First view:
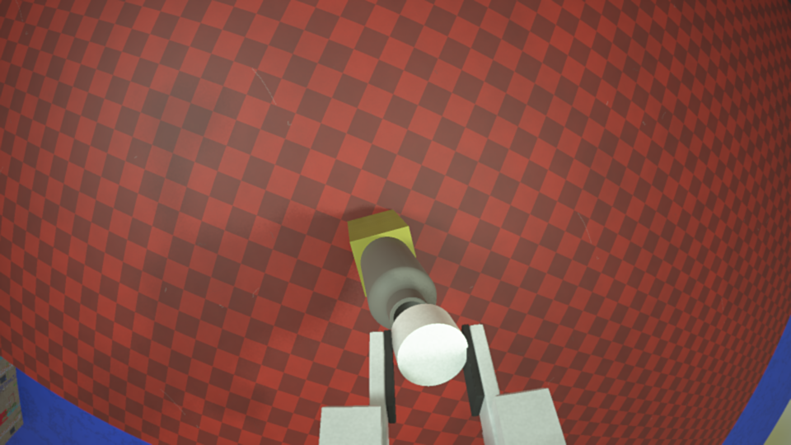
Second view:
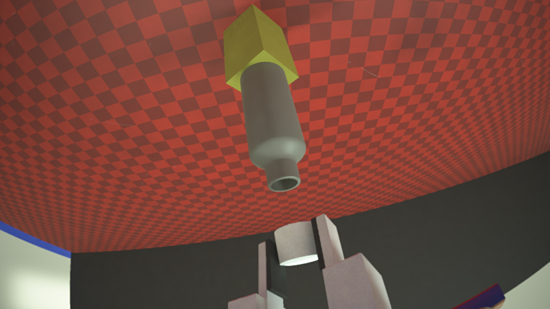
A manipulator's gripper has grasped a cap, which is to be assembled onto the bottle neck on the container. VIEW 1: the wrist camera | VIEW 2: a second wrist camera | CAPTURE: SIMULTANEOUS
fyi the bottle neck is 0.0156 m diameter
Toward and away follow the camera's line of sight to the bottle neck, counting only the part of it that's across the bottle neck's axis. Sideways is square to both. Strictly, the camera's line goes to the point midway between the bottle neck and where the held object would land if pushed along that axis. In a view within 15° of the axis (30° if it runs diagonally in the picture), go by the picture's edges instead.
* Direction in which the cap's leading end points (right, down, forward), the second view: [-0.17, -0.84, 0.52]
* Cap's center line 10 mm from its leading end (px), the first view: [429, 348]
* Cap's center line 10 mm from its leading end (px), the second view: [301, 249]
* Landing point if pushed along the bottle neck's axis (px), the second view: [288, 187]
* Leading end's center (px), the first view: [422, 333]
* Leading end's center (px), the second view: [296, 228]
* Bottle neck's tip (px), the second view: [284, 184]
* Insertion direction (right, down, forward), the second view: [-0.17, -0.84, 0.52]
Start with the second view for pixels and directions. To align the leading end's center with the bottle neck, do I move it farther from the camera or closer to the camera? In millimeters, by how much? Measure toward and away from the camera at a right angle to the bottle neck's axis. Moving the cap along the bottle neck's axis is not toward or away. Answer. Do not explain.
Closer, 3.6 mm
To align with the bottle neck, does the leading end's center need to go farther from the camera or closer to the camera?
Closer
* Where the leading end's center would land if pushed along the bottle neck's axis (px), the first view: [410, 307]
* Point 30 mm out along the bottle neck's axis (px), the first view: [428, 357]
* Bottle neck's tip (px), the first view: [410, 317]
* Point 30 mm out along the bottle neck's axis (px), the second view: [297, 247]
